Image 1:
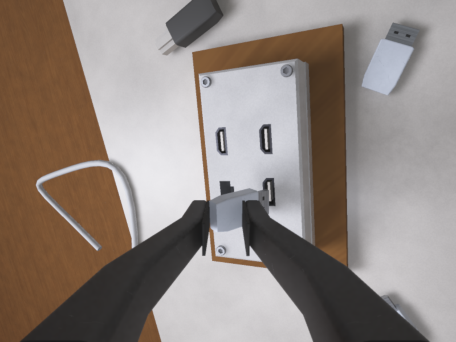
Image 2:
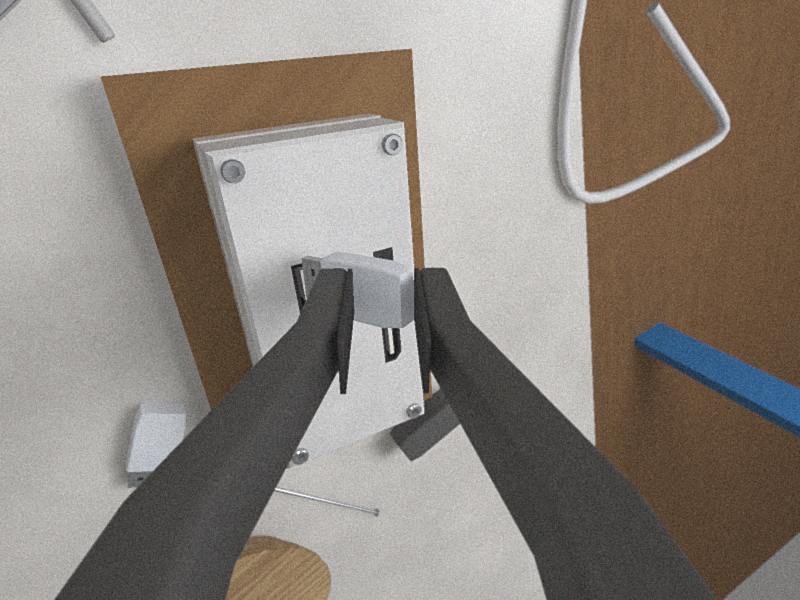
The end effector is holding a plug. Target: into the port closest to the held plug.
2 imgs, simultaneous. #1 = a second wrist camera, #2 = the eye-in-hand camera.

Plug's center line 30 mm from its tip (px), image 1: [222, 213]
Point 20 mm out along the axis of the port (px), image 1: [257, 201]
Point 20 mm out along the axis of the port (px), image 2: [326, 313]
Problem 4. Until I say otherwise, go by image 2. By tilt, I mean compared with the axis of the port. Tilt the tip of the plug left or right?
Right
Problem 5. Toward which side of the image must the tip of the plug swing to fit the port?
Right
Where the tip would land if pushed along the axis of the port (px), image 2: [305, 274]
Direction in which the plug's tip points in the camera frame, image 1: [0.82, -0.17, 0.54]
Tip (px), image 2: [308, 277]
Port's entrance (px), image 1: [268, 191]
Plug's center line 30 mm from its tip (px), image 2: [390, 295]
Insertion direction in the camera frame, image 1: [0.41, -0.19, 0.89]
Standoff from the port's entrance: 0.003 m
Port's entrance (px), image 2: [306, 287]
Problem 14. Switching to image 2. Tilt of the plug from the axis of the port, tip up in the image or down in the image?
Down
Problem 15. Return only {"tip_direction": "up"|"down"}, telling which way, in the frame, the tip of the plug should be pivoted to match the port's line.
{"tip_direction": "up"}
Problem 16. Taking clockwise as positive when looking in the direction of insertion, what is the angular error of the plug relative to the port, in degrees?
4.8°
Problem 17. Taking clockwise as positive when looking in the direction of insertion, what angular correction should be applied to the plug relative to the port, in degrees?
-4.8°
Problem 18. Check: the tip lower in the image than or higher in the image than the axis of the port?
Higher
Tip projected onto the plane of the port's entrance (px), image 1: [268, 199]
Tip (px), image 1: [266, 201]
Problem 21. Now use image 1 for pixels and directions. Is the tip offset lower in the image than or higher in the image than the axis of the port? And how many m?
Lower, 0.004 m
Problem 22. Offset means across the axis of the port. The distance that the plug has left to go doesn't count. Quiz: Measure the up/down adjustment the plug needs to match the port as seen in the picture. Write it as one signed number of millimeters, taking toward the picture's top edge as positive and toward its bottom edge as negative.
+4 mm
